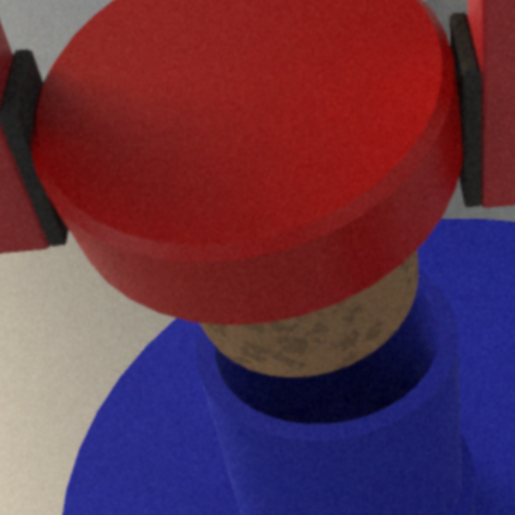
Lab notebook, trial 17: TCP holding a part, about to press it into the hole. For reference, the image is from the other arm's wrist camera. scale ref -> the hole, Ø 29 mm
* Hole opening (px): [327, 337]
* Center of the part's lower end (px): [307, 280]
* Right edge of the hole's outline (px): [437, 320]
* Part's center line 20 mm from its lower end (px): [266, 163]
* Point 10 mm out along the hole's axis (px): [318, 280]
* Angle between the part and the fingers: 11 deg
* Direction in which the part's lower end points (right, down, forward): [0.10, 0.51, 0.86]
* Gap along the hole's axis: 13.8 mm
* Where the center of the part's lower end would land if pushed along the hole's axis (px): [320, 360]
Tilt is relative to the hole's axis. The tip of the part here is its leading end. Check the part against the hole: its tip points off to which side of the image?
Right
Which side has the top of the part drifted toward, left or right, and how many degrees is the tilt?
Left, 6°
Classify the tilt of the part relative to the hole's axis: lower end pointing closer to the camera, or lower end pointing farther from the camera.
Farther
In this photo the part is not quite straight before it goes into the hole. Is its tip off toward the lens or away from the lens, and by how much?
Away from the lens, 9°
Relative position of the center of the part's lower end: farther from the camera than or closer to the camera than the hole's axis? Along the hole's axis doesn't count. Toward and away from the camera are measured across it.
Closer
